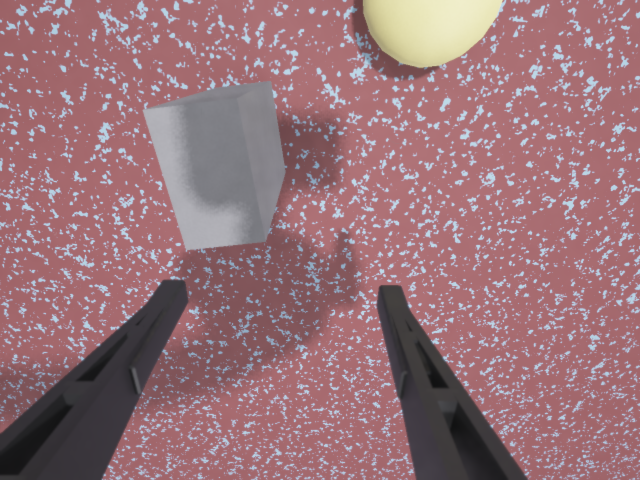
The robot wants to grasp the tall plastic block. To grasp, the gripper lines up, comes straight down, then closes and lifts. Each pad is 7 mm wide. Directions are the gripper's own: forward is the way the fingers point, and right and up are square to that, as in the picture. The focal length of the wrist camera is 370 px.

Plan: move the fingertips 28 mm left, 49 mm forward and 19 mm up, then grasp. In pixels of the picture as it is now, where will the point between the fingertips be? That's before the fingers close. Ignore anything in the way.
(227, 191)

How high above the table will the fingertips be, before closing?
63 mm

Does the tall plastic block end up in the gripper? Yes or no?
Yes

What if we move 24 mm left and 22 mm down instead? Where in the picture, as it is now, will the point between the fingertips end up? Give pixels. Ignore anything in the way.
(217, 342)

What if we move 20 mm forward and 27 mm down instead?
(286, 320)
